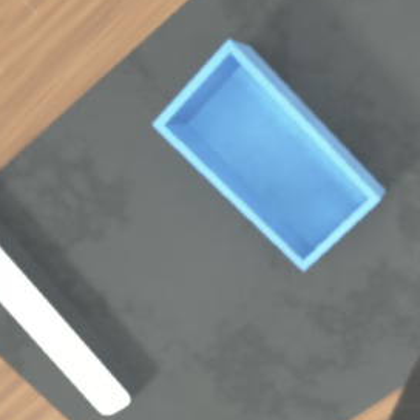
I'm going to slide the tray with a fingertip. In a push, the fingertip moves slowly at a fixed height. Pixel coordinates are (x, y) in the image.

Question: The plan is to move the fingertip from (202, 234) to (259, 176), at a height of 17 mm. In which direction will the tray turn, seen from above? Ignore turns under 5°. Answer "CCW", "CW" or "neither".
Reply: neither
